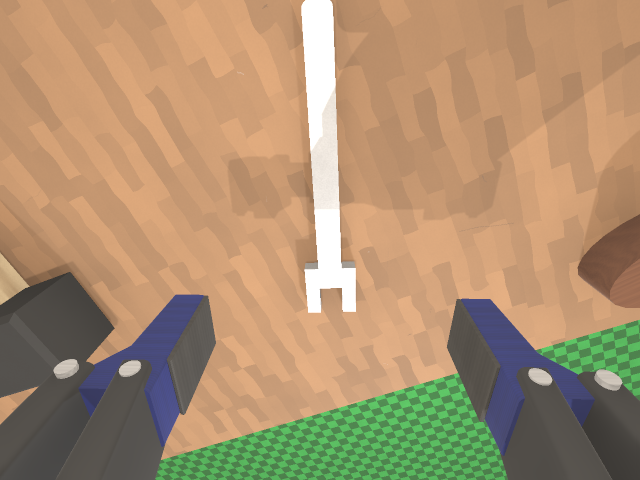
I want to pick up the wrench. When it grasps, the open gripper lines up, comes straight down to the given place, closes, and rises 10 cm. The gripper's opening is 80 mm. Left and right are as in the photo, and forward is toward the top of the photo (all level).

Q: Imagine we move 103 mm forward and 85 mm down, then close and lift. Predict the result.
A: It's held firmly, and lifts cleanly.

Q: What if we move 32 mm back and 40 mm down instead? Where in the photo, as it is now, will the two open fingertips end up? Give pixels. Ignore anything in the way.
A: (247, 319) and (413, 322)

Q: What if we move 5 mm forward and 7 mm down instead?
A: (216, 295) and (447, 299)
